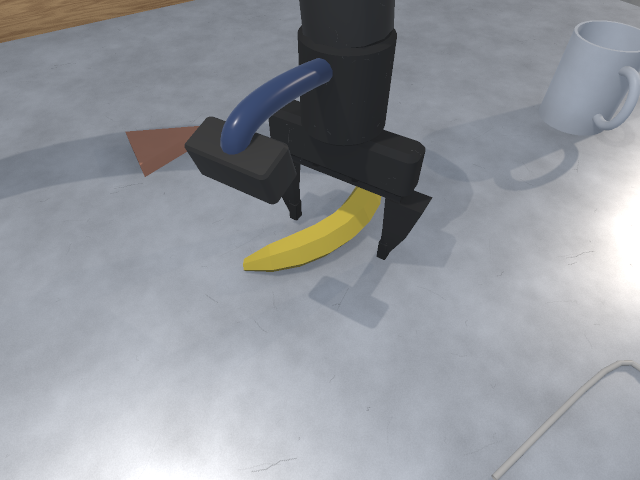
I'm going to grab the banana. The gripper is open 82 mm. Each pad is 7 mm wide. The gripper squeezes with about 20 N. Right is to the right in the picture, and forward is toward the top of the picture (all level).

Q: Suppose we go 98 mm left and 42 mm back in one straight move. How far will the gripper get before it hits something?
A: All the way
